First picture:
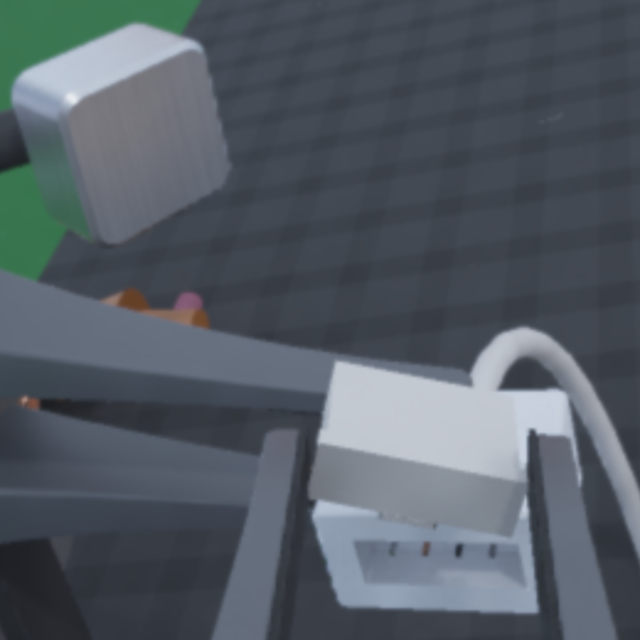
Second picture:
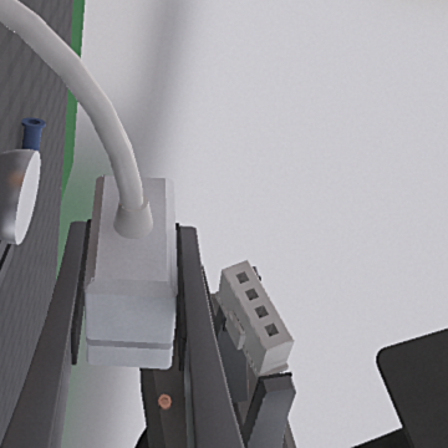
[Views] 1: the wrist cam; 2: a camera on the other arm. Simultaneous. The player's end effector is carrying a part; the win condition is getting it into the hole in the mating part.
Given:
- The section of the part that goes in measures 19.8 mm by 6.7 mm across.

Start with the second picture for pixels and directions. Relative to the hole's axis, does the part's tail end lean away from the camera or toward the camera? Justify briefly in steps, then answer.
Leading end at [256, 302]
10 mm back along its center line: [251, 322]
If it were straight, that would be at [250, 330]
The difference has a component of 7.3 px away from the camera
At about 3.87 px/mm, that's 7.3 / 3.87 = 1.9 mm
Its tail end leans asin(1.9 / 10) = 11° that way, so its leading end points toward the camera
Answer: away

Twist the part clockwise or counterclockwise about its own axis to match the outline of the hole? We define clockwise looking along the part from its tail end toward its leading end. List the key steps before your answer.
Across its leading end, its midline runs from [242, 308] to [270, 297]
Matched to the hole, that would run from [240, 302] to [272, 303]
So it's rolled about 23° clockwise
Answer: counterclockwise

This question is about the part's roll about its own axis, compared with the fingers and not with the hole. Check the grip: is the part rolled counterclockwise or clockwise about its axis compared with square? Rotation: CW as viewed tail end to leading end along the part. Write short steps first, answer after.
Across its leading end, its midline runs from [242, 308] to [270, 297]
Square in the fingers, that would run from [241, 305] to [271, 300]
So it's rolled about 13° clockwise
Answer: clockwise

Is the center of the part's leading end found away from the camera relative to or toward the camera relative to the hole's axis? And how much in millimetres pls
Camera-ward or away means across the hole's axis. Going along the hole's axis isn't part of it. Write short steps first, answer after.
The second picture: leading end at [256, 302], hole at [131, 302]
The first picture: leading end at [418, 401], hole at [439, 564]
Let g be the gap along the axis, d the offset away from the second picture's camera, and s the offset to the right in the second picture
s ≈ 26.4 mm
In the second picture it looks -0.9 mm out along the axis: 0.59 g - 0.8 d + 0.13 s = -0.9
In the first picture it looks -6.0 mm across the axis (right is positive): 0.89 d - 0.46 s = -6.0
Solving: g = 2.0 mm, d = 6.9 mm
Answer: away, 6.9 mm
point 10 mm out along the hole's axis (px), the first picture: [424, 632]
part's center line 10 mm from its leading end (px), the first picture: [417, 461]
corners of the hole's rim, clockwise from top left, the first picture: [352, 540], [518, 543], [527, 588], [364, 583]
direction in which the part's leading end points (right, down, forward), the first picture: [0.05, -0.41, 0.91]
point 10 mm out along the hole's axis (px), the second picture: [130, 330]
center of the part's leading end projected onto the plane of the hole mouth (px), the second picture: [257, 296]
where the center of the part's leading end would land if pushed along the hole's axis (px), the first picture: [421, 389]

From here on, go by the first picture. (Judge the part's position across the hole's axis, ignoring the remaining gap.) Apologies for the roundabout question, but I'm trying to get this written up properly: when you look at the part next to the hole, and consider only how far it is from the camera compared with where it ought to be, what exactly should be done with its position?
Move it farther from the camera

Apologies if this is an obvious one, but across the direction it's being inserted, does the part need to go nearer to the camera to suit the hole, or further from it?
further
